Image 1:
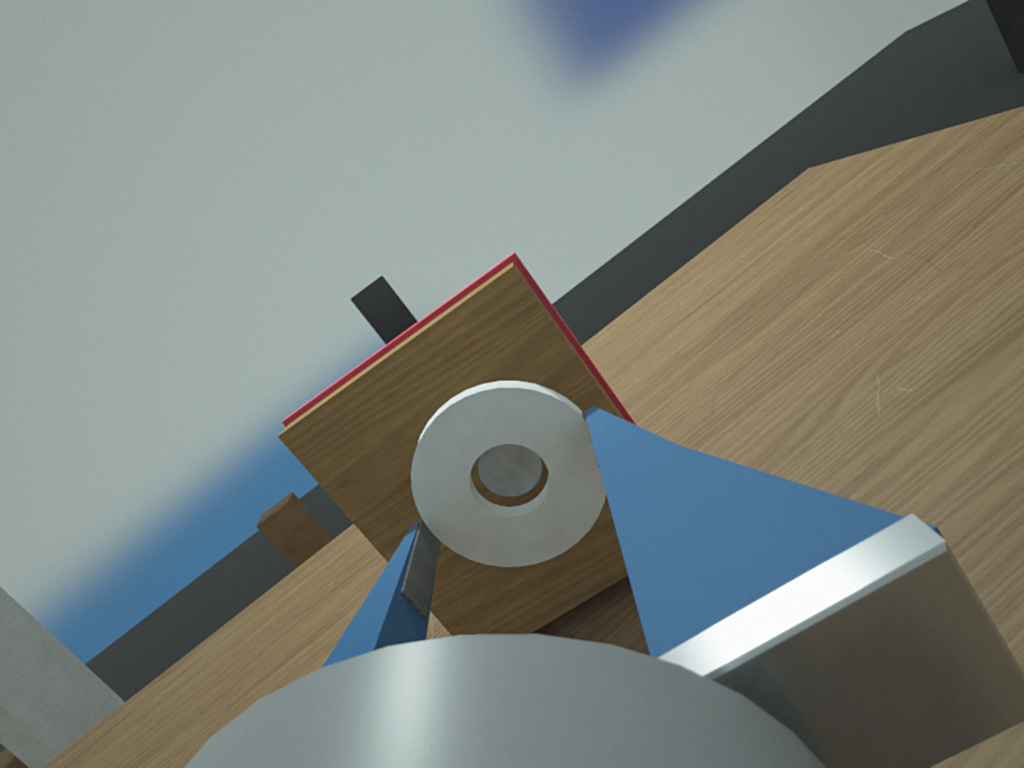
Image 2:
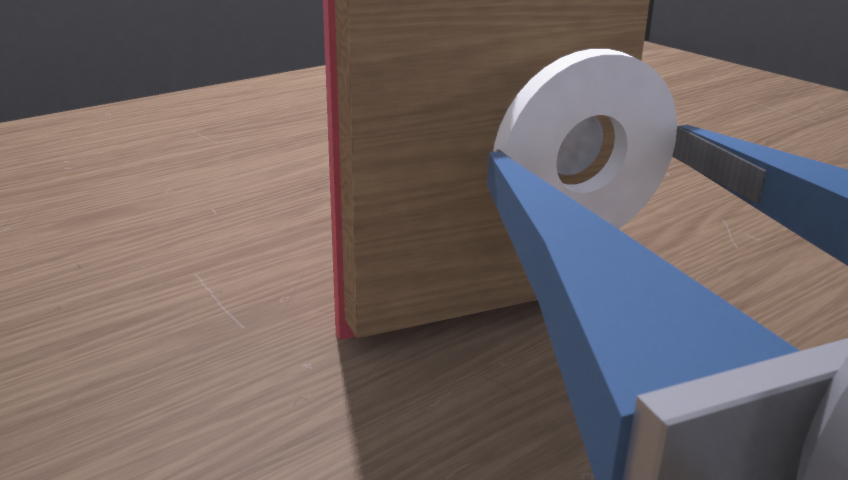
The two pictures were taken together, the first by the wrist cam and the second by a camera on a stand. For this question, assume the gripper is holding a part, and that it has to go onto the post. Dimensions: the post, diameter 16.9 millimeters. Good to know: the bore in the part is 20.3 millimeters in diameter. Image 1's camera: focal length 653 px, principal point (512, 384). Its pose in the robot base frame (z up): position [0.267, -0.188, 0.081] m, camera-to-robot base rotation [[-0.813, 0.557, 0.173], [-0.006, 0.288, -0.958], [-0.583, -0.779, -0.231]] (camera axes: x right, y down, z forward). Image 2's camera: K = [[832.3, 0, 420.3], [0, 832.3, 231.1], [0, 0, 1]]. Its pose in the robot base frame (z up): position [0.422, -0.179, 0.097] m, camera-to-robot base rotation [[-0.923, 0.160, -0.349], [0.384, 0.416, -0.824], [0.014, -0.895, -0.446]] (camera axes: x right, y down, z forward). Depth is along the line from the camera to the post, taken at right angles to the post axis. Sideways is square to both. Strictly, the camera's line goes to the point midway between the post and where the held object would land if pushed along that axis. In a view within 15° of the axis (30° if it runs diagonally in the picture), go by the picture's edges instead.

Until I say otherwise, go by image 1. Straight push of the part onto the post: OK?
Yes. It's lined up and straight, so guide it straight on.
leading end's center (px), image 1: (509, 471)
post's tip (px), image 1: (509, 467)
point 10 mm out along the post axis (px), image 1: (509, 484)
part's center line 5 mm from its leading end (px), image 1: (509, 480)
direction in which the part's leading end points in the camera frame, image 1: [0.00, -0.30, 0.96]
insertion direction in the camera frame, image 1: [0.01, -0.29, 0.96]
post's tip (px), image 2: (574, 143)
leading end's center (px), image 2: (580, 147)
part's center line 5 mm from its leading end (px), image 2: (591, 154)
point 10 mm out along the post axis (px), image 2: (596, 157)
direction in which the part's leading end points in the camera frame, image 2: [-0.38, -0.43, 0.82]
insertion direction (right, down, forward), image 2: [-0.38, -0.42, 0.83]
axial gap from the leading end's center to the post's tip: 2.7 mm
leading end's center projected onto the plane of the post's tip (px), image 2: (574, 143)
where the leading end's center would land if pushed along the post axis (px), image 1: (509, 467)
